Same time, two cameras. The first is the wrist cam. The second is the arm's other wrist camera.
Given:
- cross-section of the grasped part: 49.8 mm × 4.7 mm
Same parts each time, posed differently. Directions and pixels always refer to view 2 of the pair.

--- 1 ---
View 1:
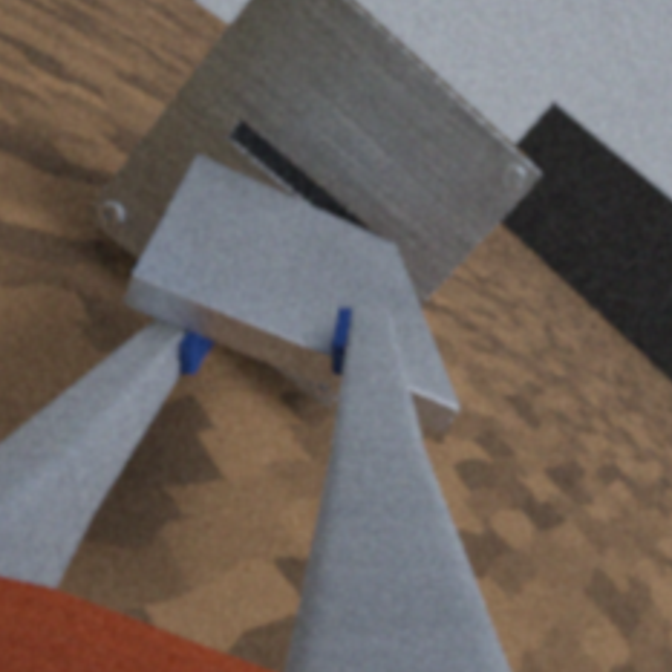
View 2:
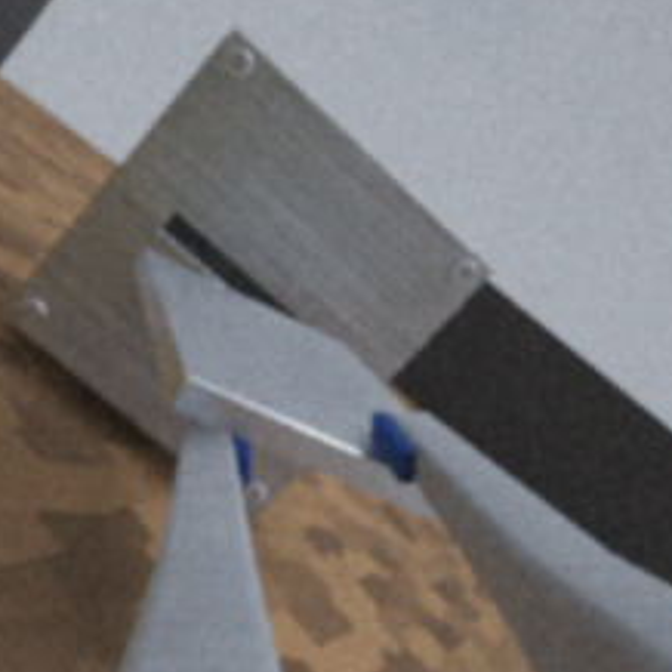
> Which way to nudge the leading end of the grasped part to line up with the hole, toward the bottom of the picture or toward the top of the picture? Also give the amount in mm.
0.7 mm up
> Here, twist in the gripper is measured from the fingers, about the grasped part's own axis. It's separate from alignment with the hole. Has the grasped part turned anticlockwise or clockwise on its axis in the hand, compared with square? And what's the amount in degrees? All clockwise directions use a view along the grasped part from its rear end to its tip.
27.5° clockwise
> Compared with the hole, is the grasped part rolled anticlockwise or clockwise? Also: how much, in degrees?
14.2° anticlockwise
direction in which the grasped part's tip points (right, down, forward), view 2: [-0.10, -0.36, 0.93]
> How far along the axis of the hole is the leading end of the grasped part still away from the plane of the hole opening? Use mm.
Hard to tell from this far: about 6 to 28 mm. A closer look would help.

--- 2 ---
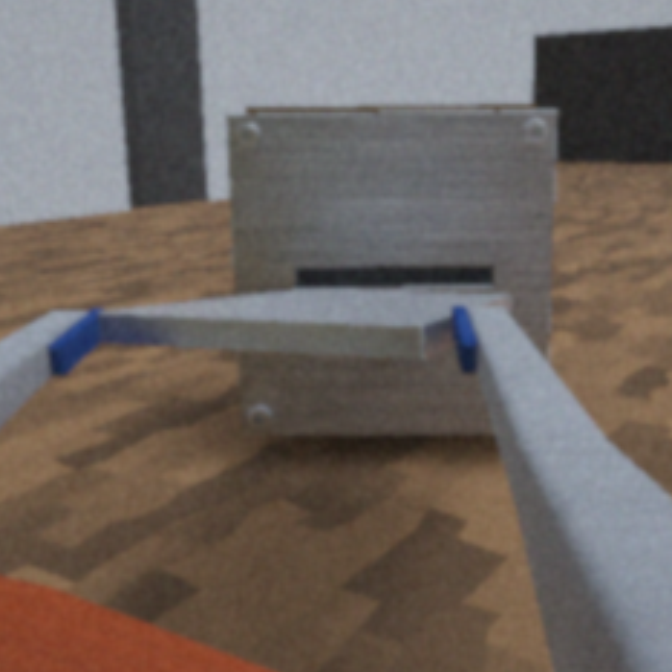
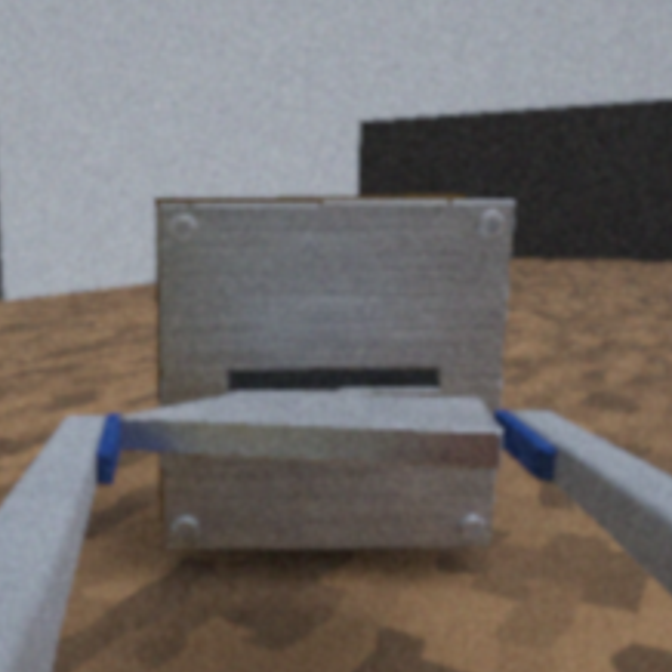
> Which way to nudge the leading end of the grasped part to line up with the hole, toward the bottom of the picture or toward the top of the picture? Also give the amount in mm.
2.1 mm up
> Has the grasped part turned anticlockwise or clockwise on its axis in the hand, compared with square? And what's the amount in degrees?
1.3° clockwise
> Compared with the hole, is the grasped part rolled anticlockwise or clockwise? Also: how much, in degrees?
0.0°
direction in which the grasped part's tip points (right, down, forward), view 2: [0.30, -0.05, 0.95]
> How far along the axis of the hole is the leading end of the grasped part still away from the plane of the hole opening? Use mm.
Hard to tell from this far: about 7 to 29 mm. A closer look would help.

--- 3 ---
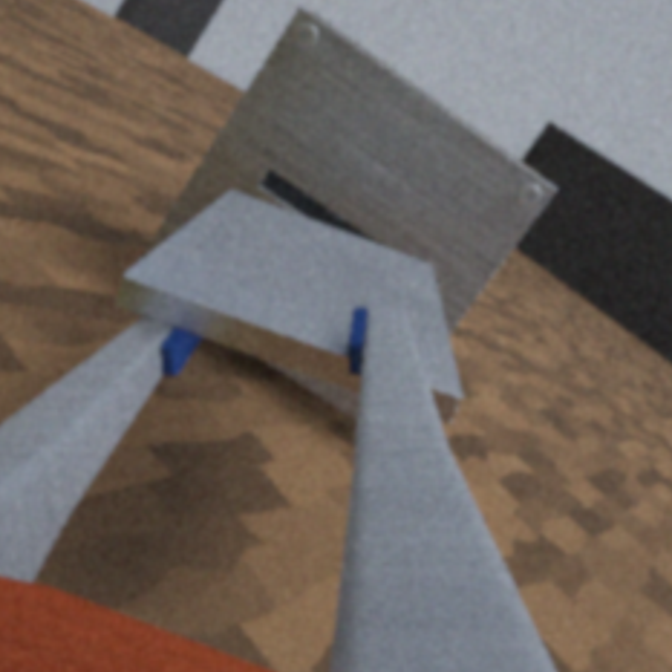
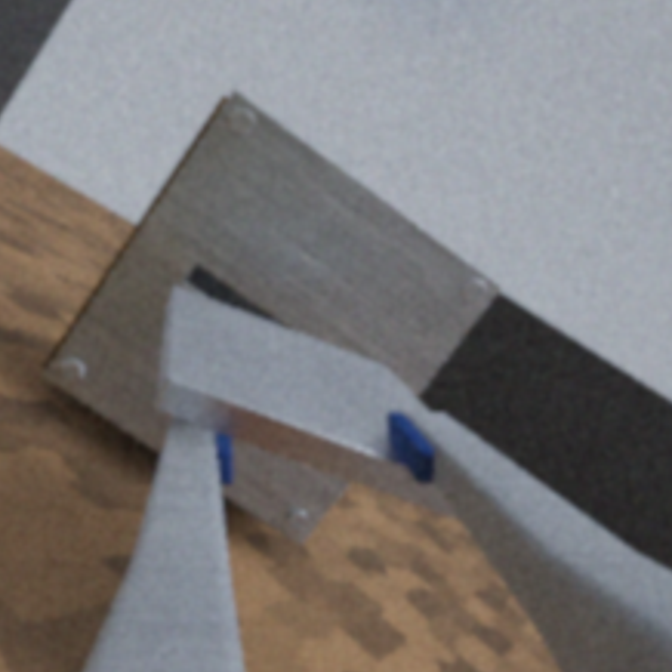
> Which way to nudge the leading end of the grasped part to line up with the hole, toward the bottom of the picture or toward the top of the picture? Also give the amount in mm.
2.9 mm down
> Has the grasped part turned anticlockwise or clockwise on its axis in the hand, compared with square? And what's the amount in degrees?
21.5° clockwise
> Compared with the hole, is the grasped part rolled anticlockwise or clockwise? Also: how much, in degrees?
13.8° anticlockwise
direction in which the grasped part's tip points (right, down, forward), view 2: [0.01, -0.27, 0.96]
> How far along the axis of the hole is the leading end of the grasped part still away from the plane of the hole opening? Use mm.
Hard to tell from this far: about 15 to 38 mm. A closer look would help.

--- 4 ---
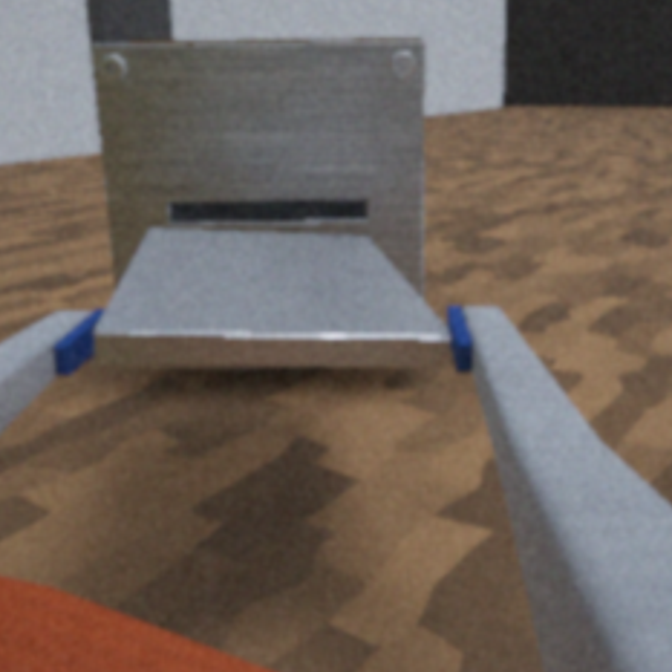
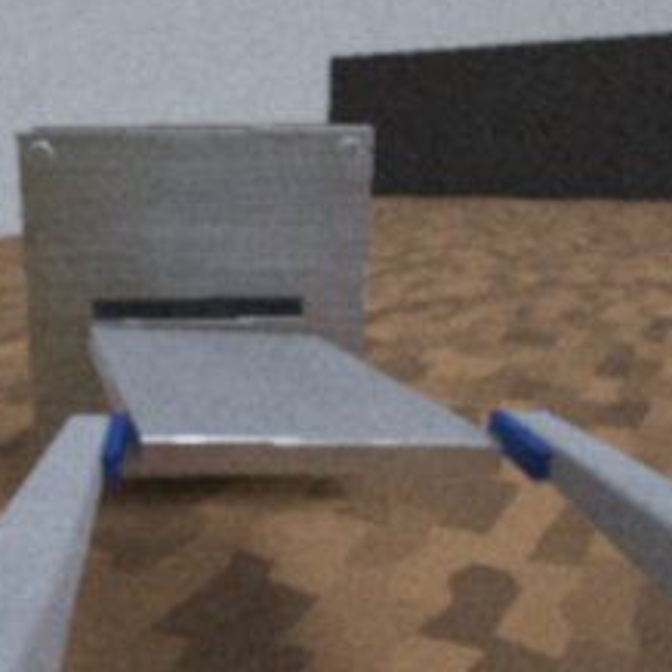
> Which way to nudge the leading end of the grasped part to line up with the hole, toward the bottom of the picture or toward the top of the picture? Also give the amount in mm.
3.5 mm up
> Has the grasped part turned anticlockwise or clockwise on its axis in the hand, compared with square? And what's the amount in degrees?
4.7° clockwise
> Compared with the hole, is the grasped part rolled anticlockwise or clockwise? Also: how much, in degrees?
4.8° clockwise
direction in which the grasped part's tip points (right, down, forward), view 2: [-0.17, -0.25, 0.95]
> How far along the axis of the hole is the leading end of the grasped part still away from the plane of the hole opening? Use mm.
Hard to tell from this far: about 9 to 31 mm. A closer look would help.

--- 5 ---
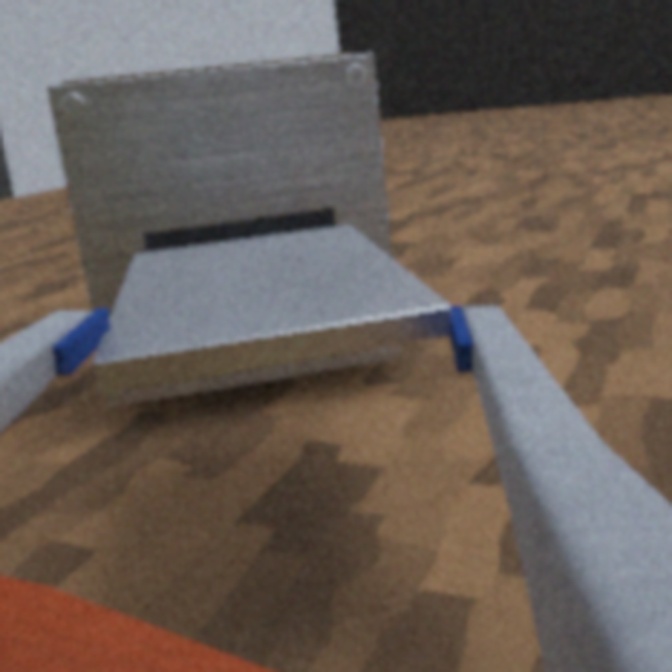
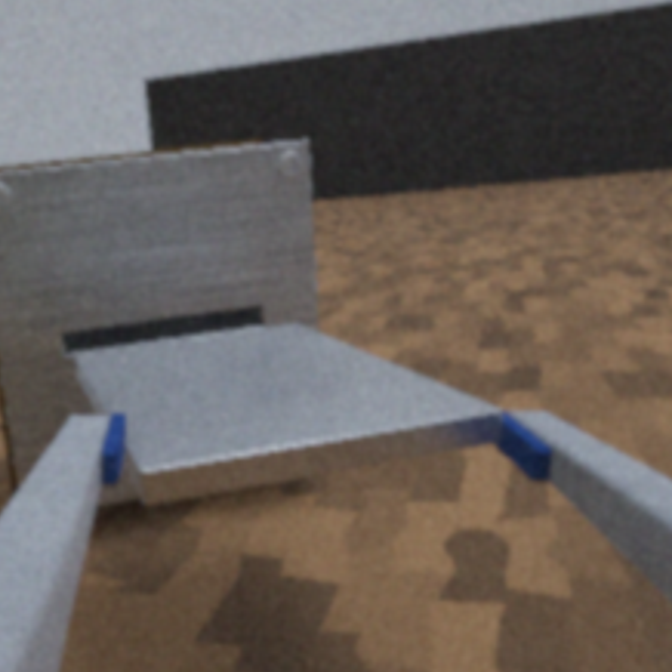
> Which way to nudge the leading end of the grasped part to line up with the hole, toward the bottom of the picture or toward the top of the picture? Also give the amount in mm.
0.2 mm up
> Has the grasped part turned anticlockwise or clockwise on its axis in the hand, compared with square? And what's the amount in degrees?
5.3° anticlockwise
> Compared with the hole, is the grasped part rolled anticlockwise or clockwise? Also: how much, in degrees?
0.0°
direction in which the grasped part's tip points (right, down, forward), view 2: [-0.21, -0.23, 0.95]
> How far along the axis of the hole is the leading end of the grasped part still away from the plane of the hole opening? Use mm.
Hard to tell from this far: about 14 to 37 mm. A closer look would help.

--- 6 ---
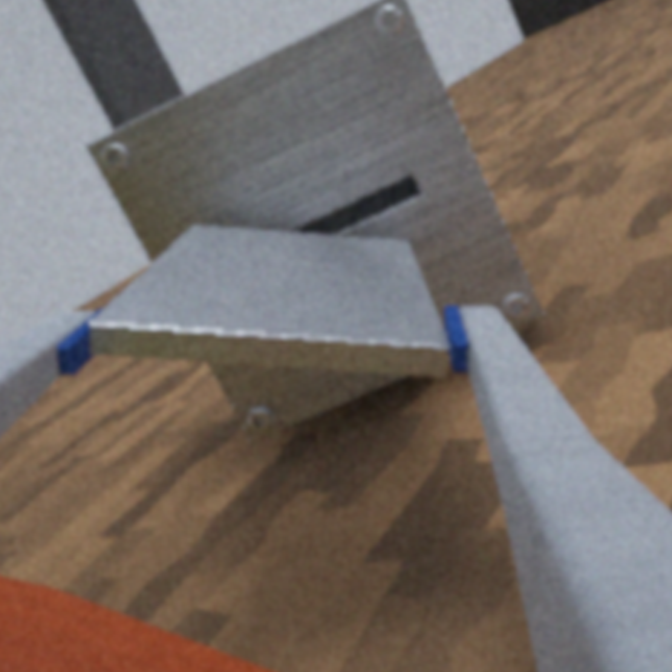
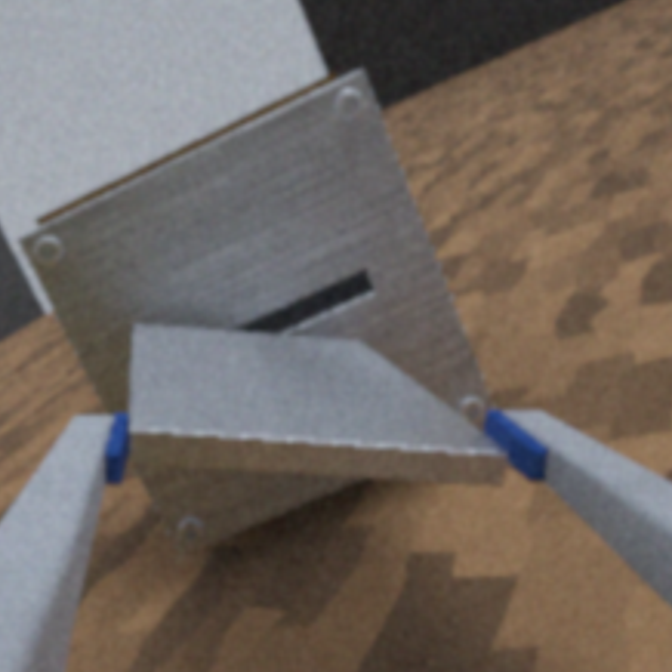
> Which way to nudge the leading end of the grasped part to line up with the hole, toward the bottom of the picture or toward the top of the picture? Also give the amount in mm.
2.2 mm up
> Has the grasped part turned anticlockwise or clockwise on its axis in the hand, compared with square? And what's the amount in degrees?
5.4° clockwise
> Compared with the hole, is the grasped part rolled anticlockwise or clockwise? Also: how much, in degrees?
30.0° clockwise
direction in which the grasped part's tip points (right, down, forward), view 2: [-0.04, -0.25, 0.97]
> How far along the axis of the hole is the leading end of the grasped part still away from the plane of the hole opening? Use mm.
Hard to tell from this far: about 0 to 14 mm. A closer look would help.
